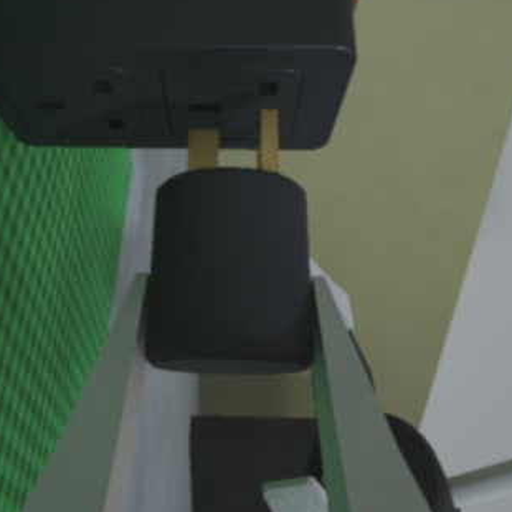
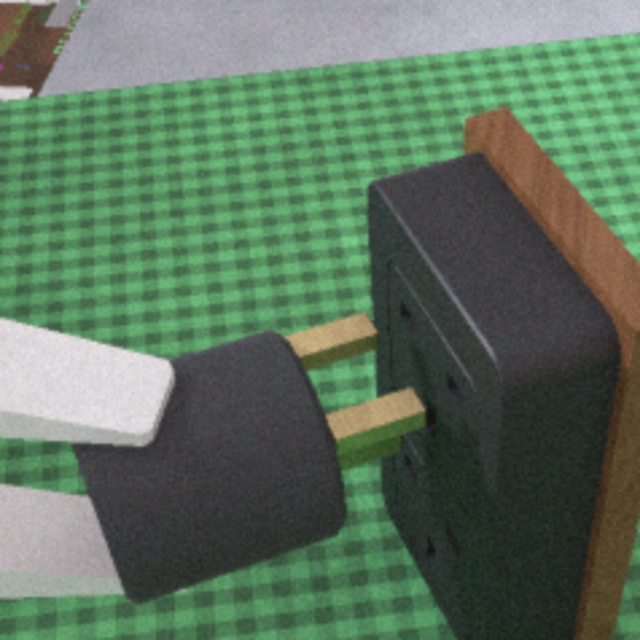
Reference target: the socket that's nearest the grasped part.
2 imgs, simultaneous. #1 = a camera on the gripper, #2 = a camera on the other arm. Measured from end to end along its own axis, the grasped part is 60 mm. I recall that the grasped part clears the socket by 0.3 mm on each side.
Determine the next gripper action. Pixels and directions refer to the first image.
It's lined up and straight, so slide it straight in.
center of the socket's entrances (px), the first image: (231, 108)
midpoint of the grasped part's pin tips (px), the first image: (231, 131)
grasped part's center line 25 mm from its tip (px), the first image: (230, 219)
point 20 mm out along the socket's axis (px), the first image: (230, 175)
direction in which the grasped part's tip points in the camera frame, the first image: [0.02, -0.89, 0.46]
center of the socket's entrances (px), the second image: (431, 391)
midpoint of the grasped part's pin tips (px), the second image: (398, 403)
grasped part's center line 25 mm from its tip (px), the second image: (275, 443)
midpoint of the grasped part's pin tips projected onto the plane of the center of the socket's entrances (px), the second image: (431, 392)
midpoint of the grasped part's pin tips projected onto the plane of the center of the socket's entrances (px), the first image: (231, 108)
